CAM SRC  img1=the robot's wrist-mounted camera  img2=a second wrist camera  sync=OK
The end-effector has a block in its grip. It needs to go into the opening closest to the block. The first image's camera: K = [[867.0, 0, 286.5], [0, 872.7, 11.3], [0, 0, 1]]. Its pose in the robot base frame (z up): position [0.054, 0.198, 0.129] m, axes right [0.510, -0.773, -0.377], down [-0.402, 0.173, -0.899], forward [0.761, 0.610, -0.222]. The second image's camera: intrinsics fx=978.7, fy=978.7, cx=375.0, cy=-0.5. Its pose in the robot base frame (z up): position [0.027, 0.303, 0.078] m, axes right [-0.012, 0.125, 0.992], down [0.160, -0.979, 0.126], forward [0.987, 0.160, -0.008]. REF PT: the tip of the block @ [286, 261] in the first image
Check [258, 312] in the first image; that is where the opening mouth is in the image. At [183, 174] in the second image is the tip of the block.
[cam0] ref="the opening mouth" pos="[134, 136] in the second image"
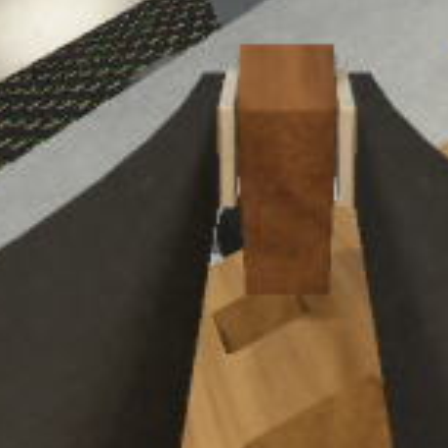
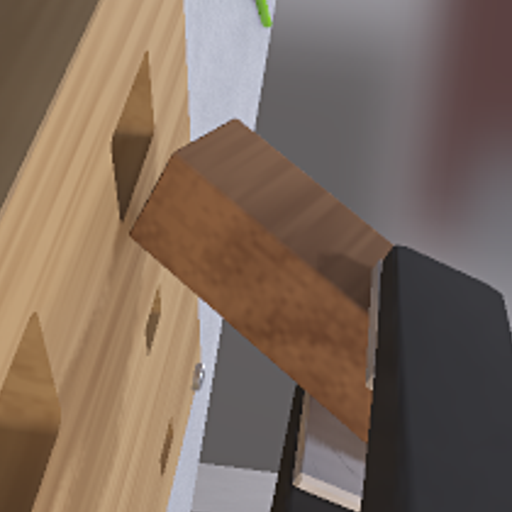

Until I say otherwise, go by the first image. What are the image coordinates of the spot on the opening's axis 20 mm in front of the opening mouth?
[213, 214]

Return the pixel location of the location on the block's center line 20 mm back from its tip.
[286, 183]

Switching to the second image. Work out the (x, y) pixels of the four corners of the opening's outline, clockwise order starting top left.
[147, 45], [154, 131], [121, 228], [110, 142]

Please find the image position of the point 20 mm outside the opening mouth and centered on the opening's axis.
[301, 157]

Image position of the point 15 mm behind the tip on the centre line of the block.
[273, 250]

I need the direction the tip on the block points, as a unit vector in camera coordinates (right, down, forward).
[-0.78, -0.58, 0.23]

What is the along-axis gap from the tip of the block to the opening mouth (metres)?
0.005

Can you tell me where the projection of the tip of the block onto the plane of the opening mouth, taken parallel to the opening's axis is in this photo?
[142, 169]

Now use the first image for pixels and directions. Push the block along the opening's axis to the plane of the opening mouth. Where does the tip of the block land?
[297, 285]

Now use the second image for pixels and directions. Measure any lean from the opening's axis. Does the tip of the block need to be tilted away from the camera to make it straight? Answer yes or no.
no

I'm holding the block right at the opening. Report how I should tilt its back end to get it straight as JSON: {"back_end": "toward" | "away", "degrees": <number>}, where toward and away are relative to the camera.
{"back_end": "away", "degrees": 9}

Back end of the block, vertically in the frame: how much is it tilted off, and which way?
31°, down

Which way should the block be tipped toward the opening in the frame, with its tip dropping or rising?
dropping

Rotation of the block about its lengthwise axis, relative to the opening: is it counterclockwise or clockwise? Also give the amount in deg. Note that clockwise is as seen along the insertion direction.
21° clockwise

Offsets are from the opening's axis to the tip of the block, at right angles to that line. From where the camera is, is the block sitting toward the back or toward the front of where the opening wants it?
back

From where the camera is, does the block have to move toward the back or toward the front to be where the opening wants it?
front
